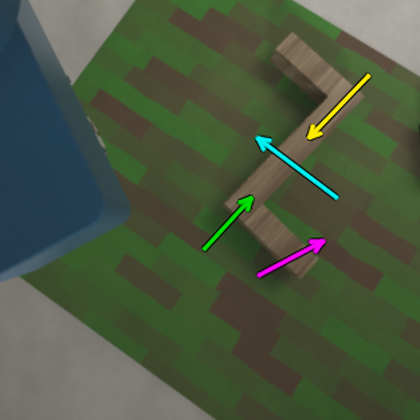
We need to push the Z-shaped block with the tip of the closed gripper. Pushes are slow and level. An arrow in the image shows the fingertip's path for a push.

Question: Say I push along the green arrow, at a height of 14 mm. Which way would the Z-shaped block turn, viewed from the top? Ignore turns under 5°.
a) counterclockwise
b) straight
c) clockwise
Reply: b
